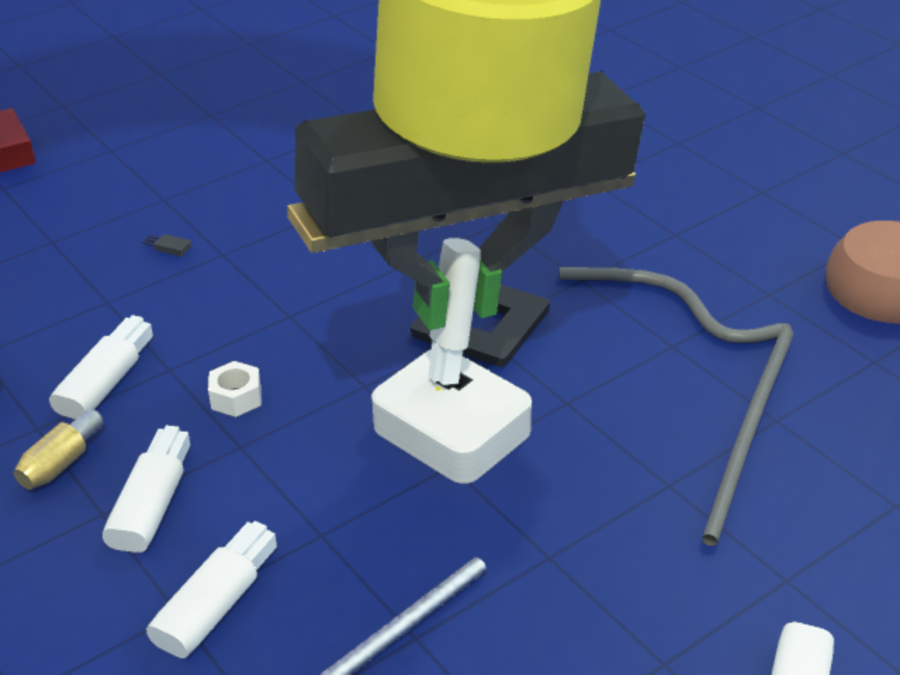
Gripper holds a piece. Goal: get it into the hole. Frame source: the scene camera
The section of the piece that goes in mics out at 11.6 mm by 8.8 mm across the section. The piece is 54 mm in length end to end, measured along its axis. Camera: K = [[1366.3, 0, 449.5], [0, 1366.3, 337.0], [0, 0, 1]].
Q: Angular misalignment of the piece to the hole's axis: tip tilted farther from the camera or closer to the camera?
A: closer
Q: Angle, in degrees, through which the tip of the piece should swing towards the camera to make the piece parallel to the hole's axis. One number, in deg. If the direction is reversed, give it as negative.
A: -16
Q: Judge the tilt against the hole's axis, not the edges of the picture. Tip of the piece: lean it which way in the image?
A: Right
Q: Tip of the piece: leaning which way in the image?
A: Left
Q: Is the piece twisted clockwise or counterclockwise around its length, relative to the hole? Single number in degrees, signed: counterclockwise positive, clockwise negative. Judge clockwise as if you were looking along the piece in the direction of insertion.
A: -22
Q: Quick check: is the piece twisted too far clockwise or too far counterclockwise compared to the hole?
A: clockwise
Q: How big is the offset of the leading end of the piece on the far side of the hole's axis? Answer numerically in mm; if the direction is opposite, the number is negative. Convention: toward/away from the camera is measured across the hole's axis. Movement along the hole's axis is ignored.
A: -3.0
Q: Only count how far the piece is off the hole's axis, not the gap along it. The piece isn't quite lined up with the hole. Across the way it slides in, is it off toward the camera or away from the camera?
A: toward
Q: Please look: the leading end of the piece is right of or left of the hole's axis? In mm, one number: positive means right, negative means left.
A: -3.7
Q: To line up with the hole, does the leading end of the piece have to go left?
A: no
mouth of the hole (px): x=453, y=377
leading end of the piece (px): x=443, y=377
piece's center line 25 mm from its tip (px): x=451, y=317
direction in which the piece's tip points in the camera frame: [-0.13, 0.91, 0.39]
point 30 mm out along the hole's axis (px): x=452, y=316
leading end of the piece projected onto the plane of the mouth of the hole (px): x=443, y=383
